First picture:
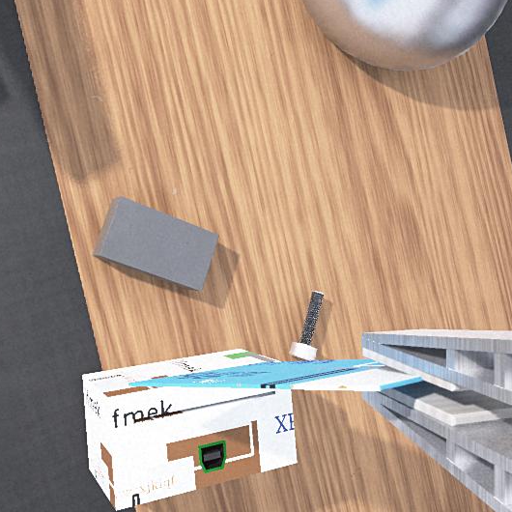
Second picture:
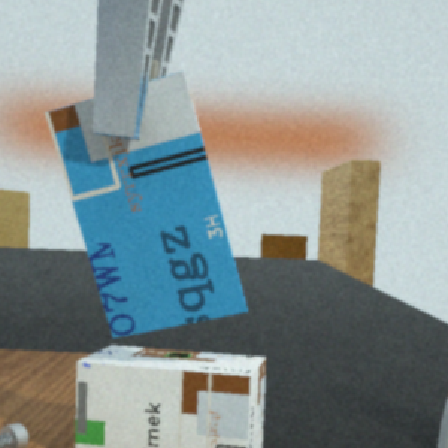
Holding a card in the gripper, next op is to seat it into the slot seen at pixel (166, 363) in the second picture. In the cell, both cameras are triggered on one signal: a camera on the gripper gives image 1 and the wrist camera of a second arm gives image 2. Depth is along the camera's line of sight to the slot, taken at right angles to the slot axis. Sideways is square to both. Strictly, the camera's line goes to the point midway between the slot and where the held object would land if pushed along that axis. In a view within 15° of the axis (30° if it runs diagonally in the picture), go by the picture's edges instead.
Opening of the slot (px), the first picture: (208,406)
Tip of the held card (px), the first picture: (201,373)
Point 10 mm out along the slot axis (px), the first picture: (220,413)
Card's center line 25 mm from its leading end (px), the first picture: (255,372)
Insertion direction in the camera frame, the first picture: [-0.39, 0.06, 0.92]
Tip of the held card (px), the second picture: (178,325)
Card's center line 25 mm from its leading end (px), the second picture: (160,260)
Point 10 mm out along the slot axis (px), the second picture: (167,338)
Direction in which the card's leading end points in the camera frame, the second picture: [0.25, 0.95, 0.18]
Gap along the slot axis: 18.3 mm
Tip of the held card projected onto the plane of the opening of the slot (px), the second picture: (177,374)
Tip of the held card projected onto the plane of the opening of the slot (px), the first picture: (181,363)
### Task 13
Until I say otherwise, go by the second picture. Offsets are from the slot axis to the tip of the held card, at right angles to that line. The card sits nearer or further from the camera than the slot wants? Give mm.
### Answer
Nearer, 18.4 mm.
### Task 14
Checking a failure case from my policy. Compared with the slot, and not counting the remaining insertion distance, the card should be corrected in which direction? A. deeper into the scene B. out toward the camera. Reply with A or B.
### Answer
A
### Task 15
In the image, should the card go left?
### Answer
Yes
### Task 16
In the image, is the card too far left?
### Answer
No
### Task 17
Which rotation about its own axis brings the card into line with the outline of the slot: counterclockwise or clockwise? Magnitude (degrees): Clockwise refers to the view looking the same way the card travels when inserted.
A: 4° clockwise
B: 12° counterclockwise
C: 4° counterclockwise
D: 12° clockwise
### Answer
C
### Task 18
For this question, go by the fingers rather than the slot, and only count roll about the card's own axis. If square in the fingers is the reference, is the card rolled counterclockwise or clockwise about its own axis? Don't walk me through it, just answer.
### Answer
Clockwise
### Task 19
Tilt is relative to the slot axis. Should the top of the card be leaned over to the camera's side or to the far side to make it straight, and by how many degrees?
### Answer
To the far side, 3 degrees.
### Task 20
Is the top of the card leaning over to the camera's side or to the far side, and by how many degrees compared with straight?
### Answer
To the camera's side, 3 degrees.
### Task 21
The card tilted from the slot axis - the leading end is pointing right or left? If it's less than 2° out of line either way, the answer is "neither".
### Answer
Right
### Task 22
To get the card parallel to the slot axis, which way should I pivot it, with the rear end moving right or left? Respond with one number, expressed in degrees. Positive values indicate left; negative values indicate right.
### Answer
-17
